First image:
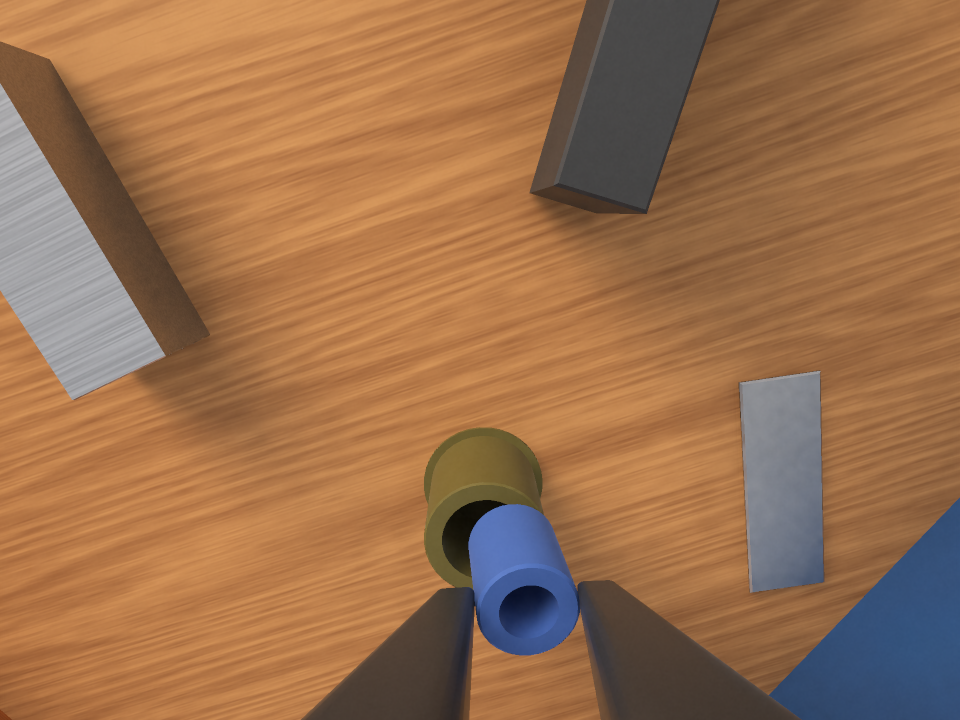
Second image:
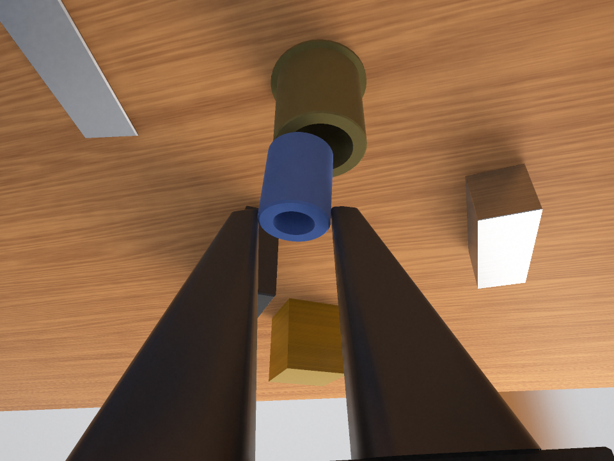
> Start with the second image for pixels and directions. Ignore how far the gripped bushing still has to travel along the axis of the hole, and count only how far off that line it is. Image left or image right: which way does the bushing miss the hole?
Image left
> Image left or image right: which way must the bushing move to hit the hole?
Image right
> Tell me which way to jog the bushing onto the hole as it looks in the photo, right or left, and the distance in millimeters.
Right, 5.4 millimeters
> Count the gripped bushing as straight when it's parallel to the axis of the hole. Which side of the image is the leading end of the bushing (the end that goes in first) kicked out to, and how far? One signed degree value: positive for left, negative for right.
-4°
